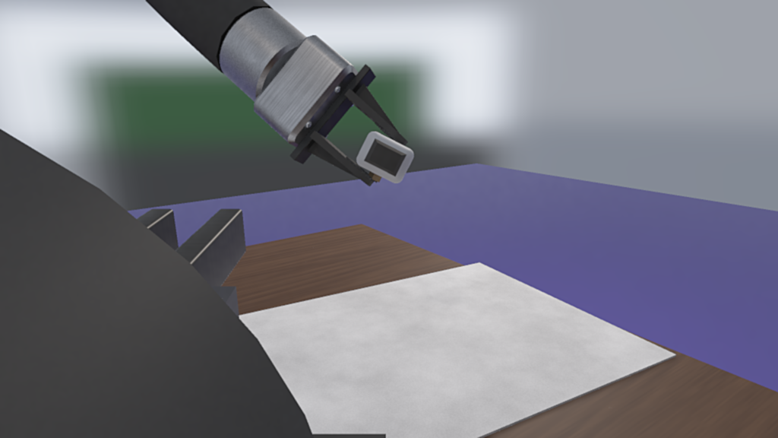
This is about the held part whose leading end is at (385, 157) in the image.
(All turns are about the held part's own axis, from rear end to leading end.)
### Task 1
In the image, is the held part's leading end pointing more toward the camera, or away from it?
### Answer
Toward

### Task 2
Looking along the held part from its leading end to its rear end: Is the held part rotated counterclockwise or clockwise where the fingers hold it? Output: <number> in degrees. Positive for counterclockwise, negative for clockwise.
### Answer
+14

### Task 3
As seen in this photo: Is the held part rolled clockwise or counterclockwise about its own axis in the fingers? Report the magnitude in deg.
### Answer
14 degrees counterclockwise
